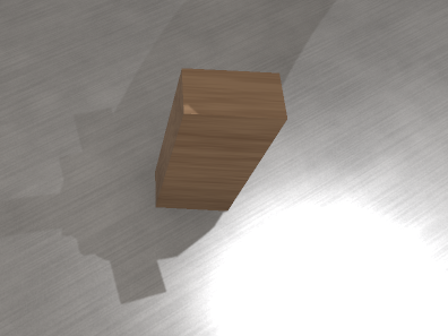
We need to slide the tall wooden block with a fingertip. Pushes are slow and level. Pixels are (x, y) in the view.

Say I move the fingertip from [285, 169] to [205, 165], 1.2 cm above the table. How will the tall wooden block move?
It slides, and turns counterclockwise by about 20° (seen from above).
